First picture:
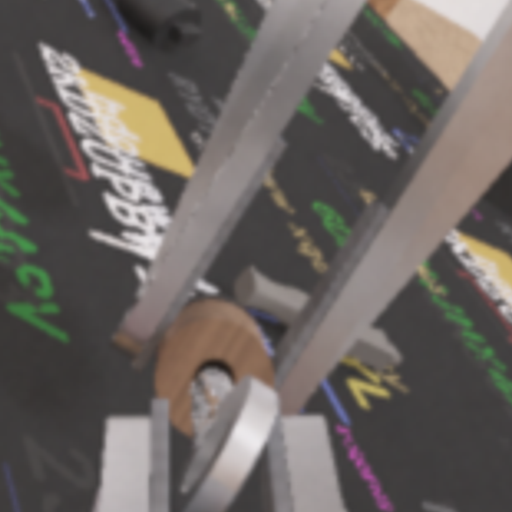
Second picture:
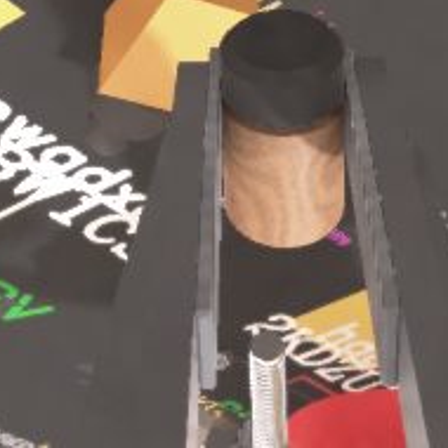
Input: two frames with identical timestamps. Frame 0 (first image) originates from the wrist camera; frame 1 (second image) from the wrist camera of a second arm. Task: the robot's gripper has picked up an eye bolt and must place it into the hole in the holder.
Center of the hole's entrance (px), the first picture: (214, 379)
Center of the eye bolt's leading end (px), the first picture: (212, 391)
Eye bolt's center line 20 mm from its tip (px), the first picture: (217, 439)
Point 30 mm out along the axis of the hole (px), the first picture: (223, 442)
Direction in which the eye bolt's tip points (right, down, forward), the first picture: [0.01, 0.11, 0.99]
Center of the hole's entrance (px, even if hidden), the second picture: (283, 198)
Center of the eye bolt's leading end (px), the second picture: (267, 345)
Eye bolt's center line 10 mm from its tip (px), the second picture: (268, 403)
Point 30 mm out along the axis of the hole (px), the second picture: (286, 376)
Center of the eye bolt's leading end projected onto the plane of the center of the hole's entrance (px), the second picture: (264, 212)
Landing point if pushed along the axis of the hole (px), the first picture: (207, 353)
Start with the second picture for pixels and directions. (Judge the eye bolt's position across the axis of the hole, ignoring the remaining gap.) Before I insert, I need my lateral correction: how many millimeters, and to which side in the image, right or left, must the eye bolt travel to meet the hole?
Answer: 3 mm, right
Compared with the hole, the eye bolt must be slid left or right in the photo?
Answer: Right
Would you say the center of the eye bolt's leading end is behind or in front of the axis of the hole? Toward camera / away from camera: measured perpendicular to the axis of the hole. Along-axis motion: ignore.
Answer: In front
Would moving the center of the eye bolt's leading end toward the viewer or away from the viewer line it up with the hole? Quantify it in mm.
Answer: Away, 2 mm
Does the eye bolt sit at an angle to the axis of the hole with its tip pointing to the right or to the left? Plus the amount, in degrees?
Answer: 0°
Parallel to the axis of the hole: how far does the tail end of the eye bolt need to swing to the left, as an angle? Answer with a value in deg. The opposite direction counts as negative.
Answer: 0
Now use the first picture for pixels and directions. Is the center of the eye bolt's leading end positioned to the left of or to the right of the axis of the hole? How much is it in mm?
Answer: Left, 1 mm
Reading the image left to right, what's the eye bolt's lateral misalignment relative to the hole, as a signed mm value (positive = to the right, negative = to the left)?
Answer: -1 mm
